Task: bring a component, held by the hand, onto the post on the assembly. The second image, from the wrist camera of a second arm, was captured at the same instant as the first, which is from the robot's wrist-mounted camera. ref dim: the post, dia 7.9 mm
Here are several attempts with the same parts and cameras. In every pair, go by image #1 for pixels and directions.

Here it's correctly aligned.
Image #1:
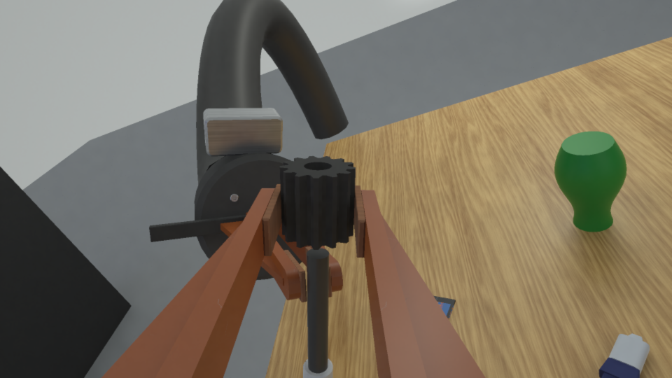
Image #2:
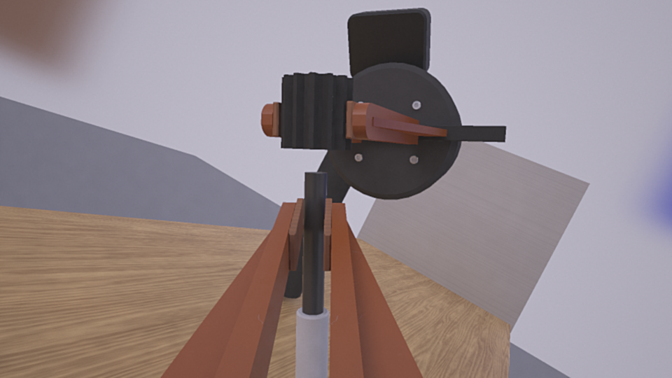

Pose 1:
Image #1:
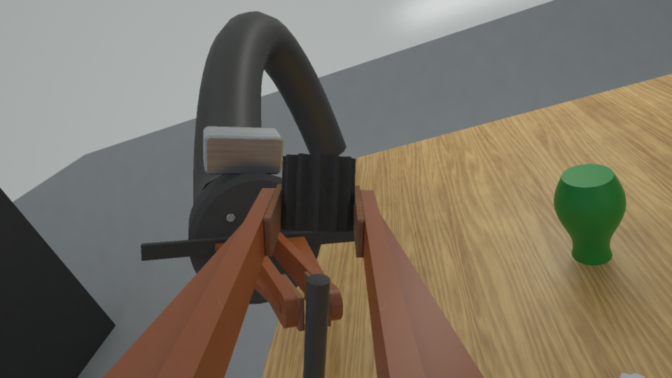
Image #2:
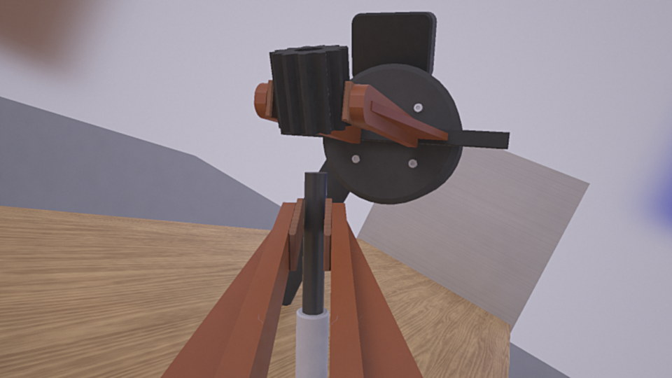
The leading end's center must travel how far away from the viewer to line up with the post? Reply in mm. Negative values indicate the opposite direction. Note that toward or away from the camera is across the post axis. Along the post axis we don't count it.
-4.6

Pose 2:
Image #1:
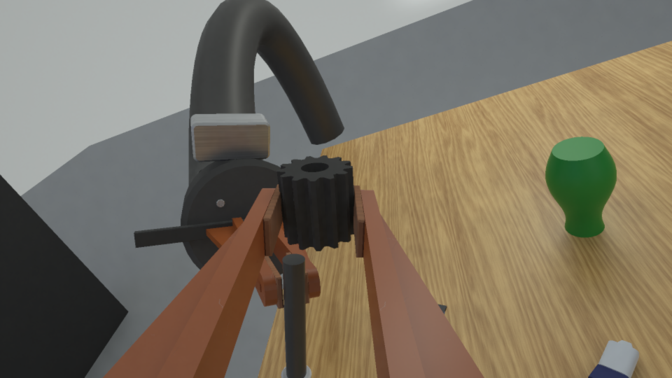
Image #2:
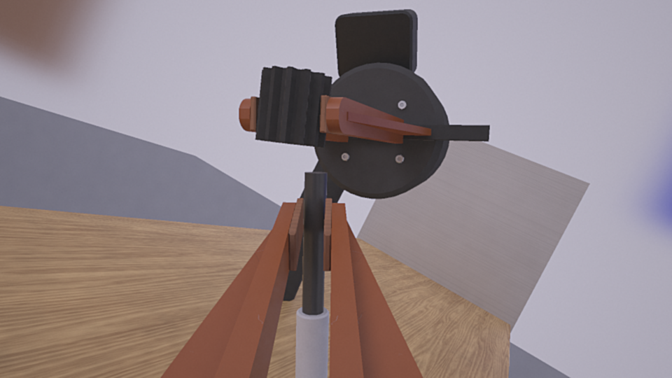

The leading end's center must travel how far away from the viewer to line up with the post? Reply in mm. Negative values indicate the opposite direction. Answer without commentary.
-0.9

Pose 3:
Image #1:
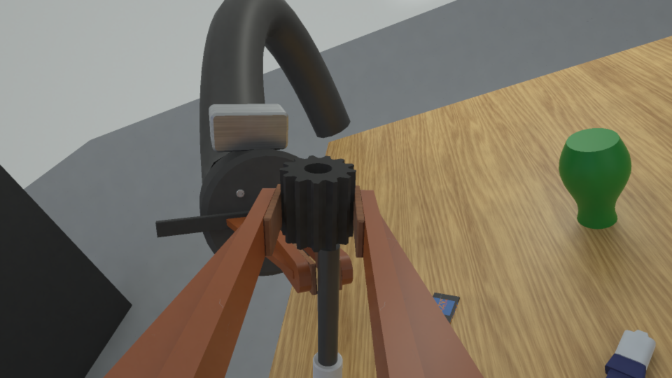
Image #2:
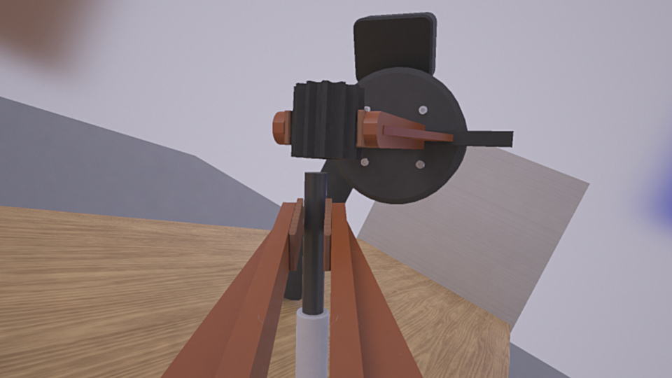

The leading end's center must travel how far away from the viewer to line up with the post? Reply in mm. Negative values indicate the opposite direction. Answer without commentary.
-0.1
